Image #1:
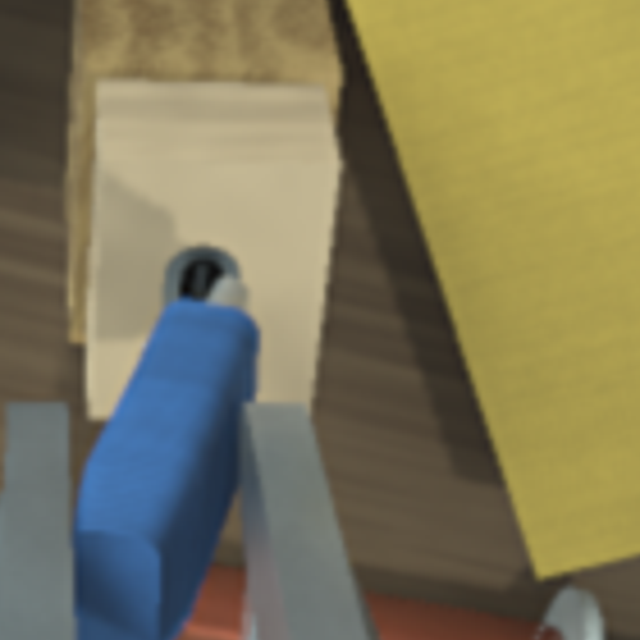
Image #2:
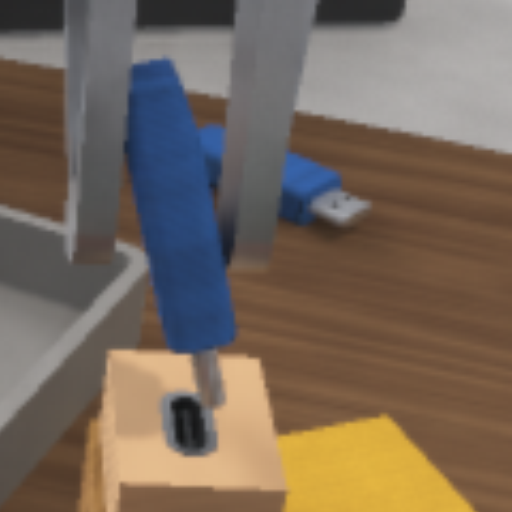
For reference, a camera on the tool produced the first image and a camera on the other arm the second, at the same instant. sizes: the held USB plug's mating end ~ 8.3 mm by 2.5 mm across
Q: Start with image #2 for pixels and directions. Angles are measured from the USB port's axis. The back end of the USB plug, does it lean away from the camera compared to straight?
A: Yes

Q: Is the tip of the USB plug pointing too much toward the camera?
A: Yes

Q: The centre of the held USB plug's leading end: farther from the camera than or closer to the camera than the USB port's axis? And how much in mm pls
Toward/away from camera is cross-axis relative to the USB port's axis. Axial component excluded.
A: farther, 1.2 mm

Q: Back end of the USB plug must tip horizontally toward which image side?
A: Right

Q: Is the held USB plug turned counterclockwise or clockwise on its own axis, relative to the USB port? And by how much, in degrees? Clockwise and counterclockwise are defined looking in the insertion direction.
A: counterclockwise, 2 degrees

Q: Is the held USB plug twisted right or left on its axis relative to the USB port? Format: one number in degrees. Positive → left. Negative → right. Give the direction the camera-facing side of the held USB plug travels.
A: -2
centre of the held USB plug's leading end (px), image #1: (230,329)
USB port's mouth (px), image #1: (199,308)
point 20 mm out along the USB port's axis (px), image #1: (220,506)
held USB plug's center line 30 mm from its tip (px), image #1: (124,576)
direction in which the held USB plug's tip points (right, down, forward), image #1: [0.29, -0.37, 0.88]
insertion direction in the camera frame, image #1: [0.01, -0.53, 0.85]
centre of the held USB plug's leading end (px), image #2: (210,391)
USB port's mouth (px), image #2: (188,423)
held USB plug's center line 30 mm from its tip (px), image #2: (152,103)
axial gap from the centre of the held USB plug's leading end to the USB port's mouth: 3.3 mm
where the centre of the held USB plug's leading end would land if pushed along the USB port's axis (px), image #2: (205,418)
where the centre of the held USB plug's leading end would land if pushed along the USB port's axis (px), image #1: (226,299)

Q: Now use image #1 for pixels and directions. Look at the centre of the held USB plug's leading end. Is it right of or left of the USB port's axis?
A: right

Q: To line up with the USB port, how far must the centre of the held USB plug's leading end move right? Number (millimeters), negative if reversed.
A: -1.9

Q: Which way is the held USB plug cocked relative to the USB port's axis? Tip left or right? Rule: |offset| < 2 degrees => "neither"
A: right

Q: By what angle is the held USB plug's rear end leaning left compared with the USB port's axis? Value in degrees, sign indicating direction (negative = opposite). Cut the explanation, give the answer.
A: 15
